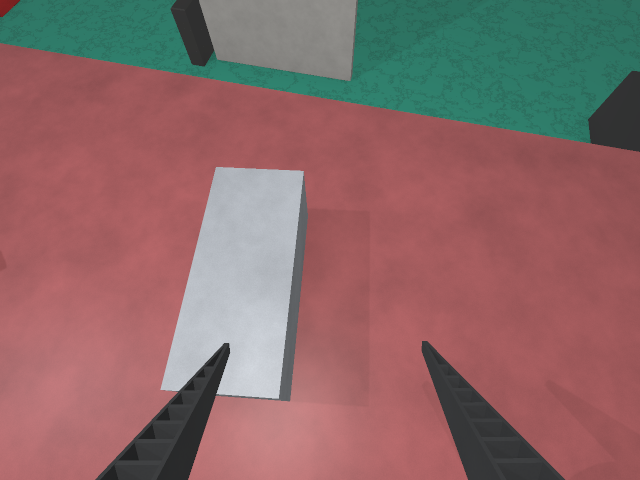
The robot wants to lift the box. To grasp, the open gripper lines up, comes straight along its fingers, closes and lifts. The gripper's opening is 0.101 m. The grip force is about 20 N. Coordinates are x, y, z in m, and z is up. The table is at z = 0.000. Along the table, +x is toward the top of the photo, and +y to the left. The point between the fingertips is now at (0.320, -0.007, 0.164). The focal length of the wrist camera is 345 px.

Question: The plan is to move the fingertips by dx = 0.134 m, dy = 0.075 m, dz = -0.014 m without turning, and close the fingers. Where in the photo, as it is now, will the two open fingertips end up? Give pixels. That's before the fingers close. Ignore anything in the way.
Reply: (153, 162) and (290, 160)

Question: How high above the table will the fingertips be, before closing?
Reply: 0.150 m

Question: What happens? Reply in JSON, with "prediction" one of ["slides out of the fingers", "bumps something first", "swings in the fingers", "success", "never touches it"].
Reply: {"prediction": "never touches it"}

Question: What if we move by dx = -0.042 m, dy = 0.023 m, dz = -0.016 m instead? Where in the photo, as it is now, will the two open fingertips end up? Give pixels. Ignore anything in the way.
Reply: (184, 437) and (380, 436)

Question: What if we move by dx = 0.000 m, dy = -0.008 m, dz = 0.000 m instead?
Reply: (244, 347) and (436, 345)
